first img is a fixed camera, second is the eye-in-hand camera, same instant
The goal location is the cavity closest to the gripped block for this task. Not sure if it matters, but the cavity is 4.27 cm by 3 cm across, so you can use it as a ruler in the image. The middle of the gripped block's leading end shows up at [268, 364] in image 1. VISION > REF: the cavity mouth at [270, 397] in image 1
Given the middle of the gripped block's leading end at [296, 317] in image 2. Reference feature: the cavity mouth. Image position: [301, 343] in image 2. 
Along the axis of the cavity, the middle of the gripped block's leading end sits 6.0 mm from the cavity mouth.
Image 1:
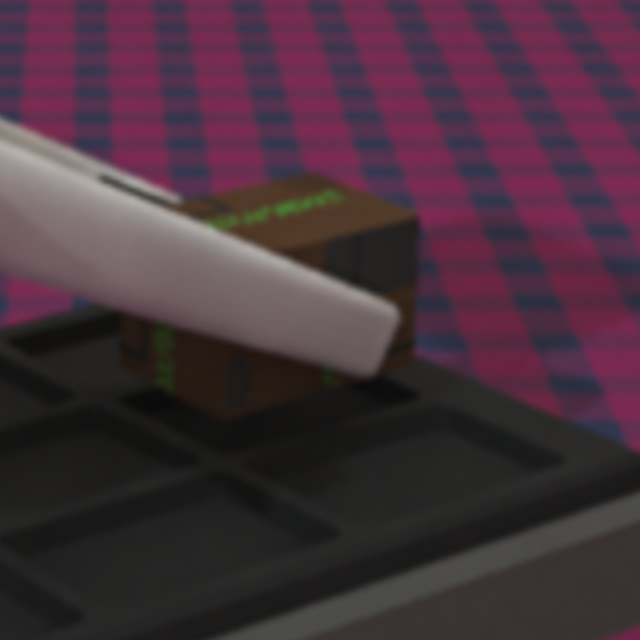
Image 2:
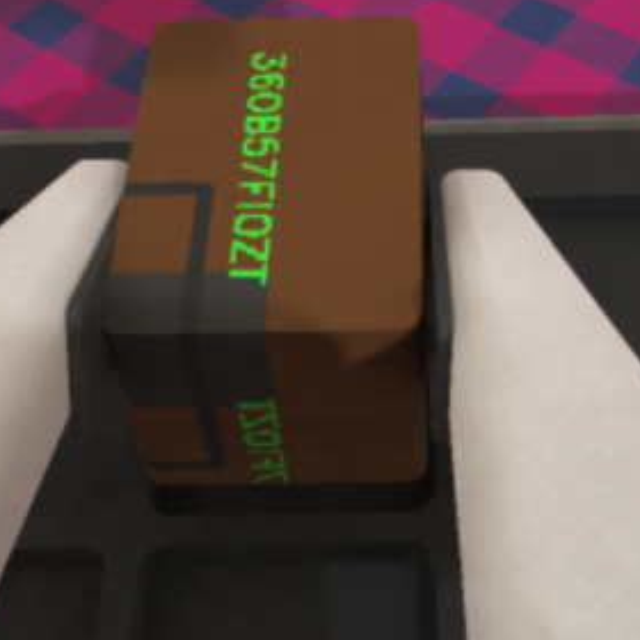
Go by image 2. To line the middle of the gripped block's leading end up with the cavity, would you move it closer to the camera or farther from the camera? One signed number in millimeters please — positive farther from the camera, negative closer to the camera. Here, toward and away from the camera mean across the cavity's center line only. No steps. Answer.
+0.7
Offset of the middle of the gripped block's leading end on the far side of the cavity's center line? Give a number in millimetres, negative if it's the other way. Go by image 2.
-0.7
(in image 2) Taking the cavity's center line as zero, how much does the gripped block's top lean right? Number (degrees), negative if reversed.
0
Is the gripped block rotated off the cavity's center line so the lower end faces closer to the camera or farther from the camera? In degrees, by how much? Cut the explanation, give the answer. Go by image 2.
0°
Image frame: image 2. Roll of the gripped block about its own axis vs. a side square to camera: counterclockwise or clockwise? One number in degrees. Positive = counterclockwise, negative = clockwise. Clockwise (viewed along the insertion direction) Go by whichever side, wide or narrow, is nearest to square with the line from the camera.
-10
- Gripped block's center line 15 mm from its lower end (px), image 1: [269, 277]
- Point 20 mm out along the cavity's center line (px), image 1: [272, 281]
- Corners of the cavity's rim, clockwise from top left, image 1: [111, 398], [311, 343], [428, 396], [225, 456]
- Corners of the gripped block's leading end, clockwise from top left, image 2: [188, 180], [424, 176], [427, 481], [144, 485]
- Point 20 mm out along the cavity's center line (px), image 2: [283, 230]
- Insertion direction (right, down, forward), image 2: [0.04, 0.68, 0.73]
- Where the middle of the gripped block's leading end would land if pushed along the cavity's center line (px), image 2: [301, 348]
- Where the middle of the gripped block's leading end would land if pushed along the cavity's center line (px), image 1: [267, 398]
